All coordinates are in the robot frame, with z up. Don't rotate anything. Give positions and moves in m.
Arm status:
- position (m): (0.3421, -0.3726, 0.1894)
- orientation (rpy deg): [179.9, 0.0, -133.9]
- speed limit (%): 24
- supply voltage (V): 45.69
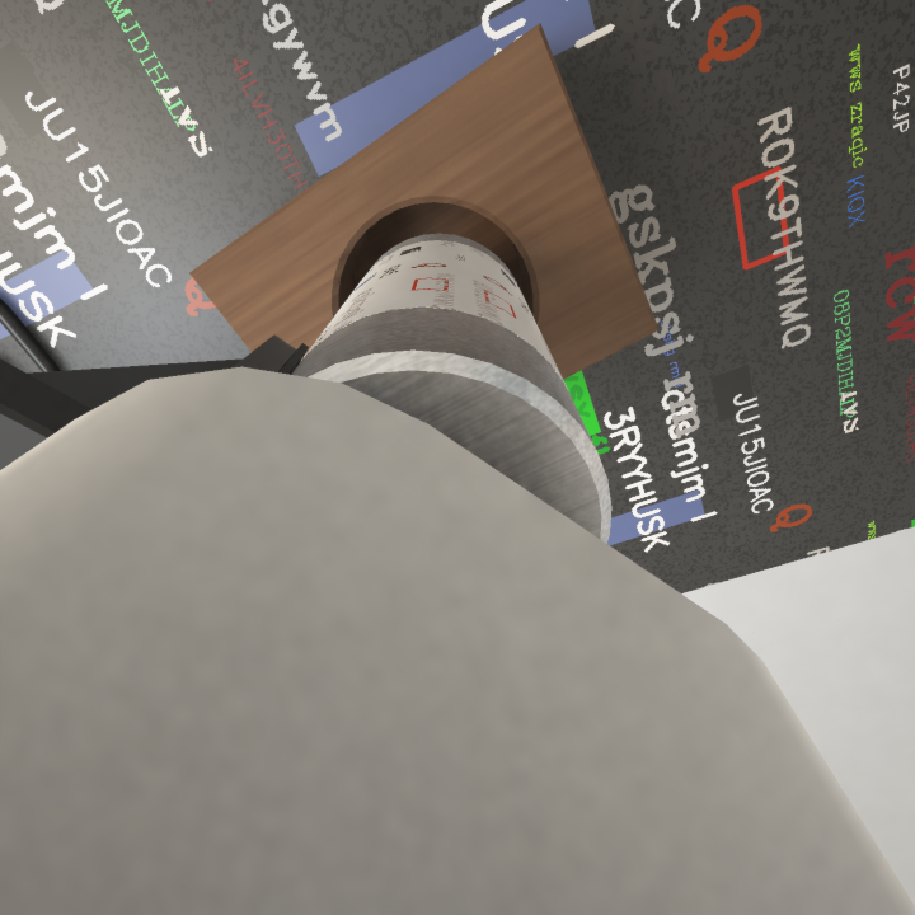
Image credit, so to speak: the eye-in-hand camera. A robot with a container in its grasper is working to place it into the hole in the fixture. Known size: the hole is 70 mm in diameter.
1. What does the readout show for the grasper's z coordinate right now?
0.1894

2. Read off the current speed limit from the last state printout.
24%
